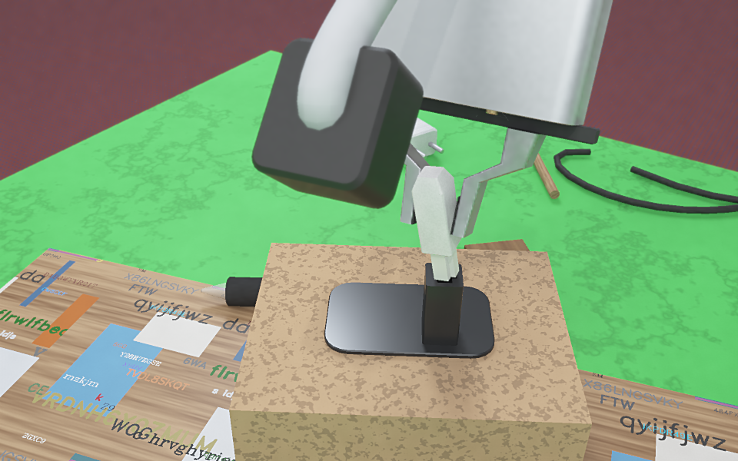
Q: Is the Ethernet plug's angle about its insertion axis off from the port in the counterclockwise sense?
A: No.
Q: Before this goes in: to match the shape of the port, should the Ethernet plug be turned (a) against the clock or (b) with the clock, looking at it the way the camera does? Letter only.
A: a
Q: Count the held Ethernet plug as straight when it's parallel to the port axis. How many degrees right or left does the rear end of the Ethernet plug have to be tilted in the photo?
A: 10° right.
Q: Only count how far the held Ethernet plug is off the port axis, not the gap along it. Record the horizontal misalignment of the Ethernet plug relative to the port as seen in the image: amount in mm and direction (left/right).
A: 1 mm right
